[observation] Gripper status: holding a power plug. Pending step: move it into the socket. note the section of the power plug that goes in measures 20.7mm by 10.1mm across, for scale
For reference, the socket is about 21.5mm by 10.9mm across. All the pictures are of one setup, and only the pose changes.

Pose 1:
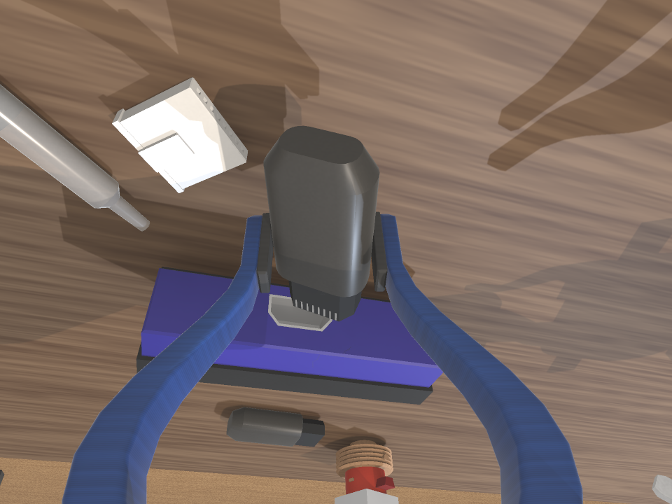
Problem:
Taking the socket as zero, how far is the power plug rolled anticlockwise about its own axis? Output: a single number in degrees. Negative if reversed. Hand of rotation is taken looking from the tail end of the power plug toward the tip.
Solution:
-23

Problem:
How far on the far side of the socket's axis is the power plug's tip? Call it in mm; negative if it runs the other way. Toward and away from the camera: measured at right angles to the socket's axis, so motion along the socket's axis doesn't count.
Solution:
-12
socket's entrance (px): (300, 313)
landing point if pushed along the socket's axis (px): (302, 345)

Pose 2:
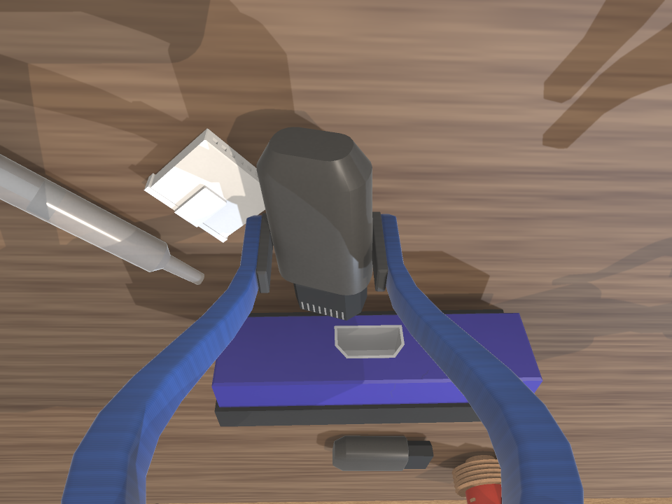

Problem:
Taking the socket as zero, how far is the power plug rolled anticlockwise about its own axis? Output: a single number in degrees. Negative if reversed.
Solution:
-21

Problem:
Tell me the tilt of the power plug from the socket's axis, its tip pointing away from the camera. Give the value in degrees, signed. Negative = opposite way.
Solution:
0

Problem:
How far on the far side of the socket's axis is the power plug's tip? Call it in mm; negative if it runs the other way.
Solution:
-2
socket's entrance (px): (369, 341)
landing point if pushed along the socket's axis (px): (328, 344)

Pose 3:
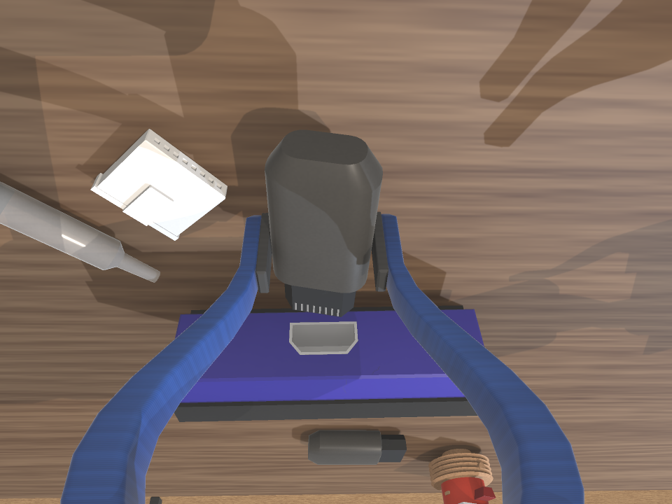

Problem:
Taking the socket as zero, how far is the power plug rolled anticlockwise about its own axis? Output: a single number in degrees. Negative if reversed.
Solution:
-10

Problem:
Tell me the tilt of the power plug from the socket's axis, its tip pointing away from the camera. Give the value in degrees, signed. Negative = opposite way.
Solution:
+1

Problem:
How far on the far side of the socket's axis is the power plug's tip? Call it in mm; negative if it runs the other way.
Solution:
-2
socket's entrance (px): (323, 337)
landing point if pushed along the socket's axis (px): (321, 342)

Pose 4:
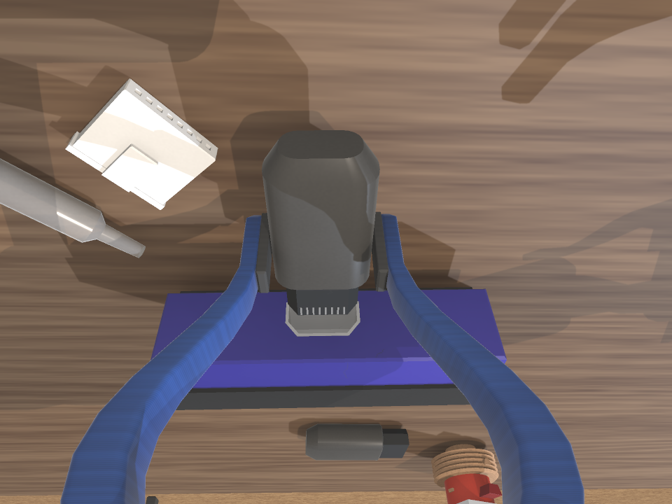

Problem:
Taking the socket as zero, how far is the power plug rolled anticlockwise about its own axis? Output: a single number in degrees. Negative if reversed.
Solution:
0

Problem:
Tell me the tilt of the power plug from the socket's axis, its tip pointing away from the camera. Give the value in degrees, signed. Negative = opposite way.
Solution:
0

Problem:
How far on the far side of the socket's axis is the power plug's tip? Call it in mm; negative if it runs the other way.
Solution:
0
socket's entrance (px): (322, 318)
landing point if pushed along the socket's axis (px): (322, 318)

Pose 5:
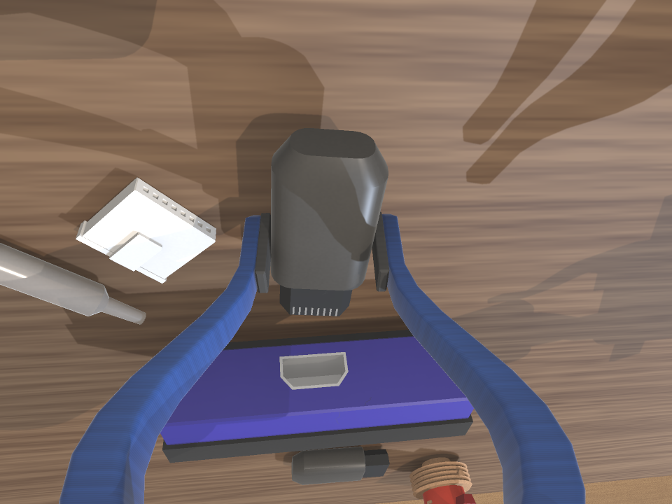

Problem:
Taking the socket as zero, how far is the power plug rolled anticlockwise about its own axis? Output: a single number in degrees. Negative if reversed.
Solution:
-5

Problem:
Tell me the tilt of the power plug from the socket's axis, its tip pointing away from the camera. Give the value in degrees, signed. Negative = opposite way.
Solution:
-1

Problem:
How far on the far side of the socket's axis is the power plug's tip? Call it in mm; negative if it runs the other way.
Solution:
+4
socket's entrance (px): (314, 370)
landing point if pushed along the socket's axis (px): (313, 359)

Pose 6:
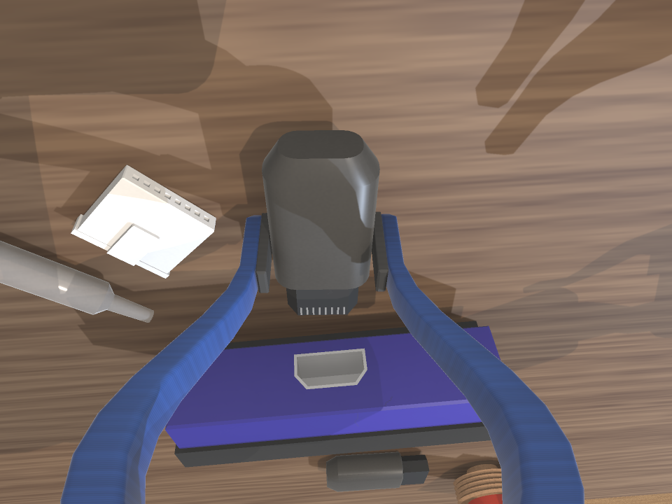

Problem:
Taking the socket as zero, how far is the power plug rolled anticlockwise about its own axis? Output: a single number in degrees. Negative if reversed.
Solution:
-2

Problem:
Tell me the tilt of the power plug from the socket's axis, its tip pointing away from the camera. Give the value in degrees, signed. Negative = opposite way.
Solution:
+1

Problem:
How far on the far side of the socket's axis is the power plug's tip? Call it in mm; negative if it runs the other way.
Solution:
+10
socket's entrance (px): (330, 368)
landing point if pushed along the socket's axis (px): (327, 342)

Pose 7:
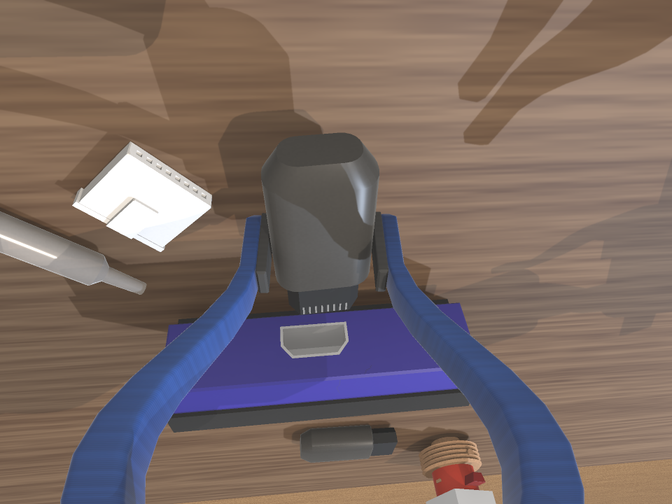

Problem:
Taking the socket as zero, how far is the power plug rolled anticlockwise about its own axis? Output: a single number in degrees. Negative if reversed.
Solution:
+2

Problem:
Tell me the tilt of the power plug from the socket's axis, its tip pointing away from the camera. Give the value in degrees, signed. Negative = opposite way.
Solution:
+2

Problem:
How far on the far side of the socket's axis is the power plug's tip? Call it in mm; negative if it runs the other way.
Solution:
-1
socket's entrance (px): (314, 339)
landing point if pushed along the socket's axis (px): (323, 343)

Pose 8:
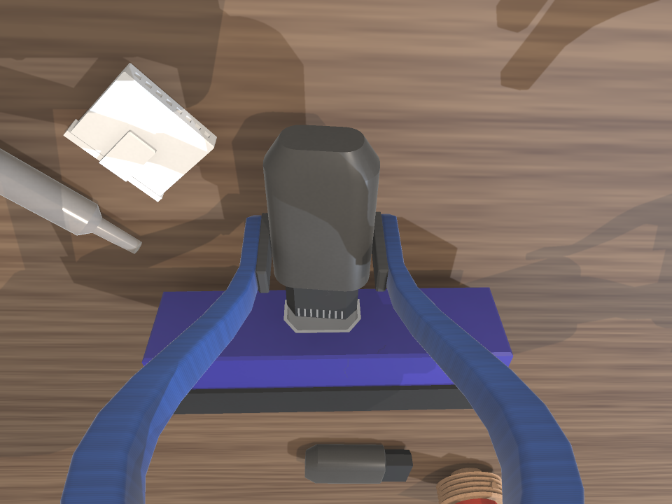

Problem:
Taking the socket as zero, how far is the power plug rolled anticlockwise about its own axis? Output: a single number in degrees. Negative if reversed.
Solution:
-6

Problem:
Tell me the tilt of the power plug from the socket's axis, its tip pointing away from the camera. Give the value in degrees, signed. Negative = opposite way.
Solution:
+1

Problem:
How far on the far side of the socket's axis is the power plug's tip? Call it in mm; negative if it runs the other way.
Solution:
0
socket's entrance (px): (322, 315)
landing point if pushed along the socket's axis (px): (322, 315)
